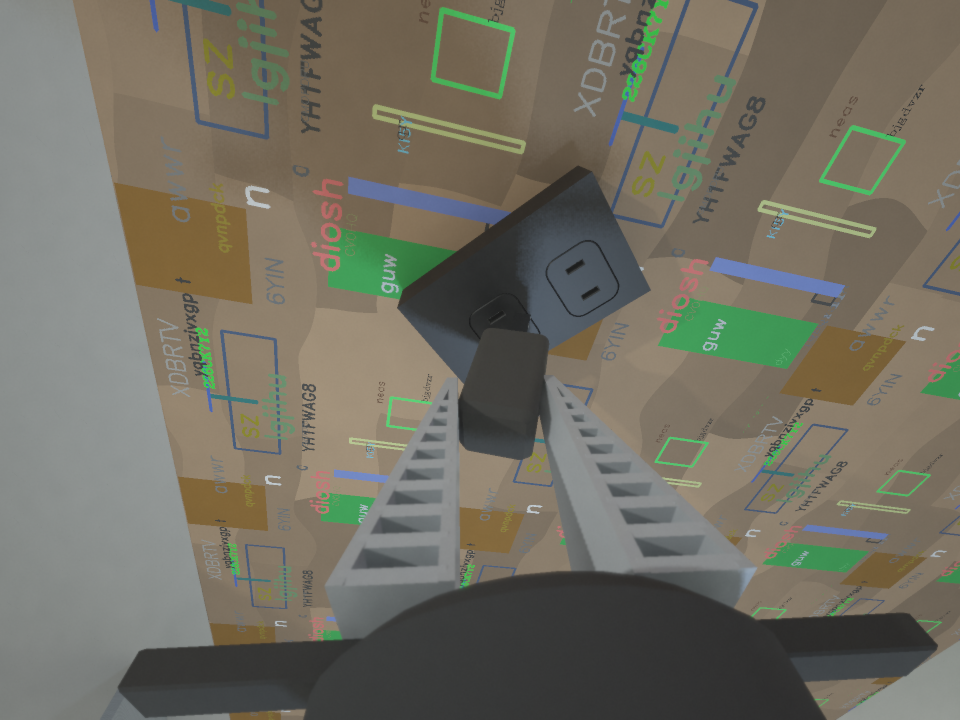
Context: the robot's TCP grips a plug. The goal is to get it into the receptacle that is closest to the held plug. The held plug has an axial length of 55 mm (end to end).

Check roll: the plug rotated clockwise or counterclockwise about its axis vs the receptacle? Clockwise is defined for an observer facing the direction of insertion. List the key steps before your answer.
Across its leading end, its midline runs from [514, 326] to [529, 328]
Matched to the receptacle, that would run from [515, 330] to [528, 324]
So it's rolled about 35° clockwise
Answer: clockwise
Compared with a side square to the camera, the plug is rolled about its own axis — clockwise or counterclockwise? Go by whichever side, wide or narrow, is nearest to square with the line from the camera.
counterclockwise
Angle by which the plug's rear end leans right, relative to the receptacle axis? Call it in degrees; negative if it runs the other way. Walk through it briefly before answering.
Leading end at [521, 327]
50 mm back along its center line: [497, 424]
If it were straight, that would be at [544, 403]
The difference has a component of 51.7 px left
At about 3.32 px/mm, that's 51.7 / 3.32 = 15.6 mm
Its rear end leans asin(15.6 / 50) = 18° that way, so its leading end points right
Answer: -18
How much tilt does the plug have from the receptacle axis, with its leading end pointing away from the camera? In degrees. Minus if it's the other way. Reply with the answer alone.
-7
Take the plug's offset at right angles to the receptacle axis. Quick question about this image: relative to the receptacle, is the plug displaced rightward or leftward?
It's displaced rightward.
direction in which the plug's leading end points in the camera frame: [0.23, -0.66, 0.72]
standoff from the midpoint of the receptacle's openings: 2.2 mm
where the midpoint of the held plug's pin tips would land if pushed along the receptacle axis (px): [521, 325]
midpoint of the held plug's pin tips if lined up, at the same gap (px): [505, 331]
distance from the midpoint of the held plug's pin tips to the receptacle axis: 6.6 mm
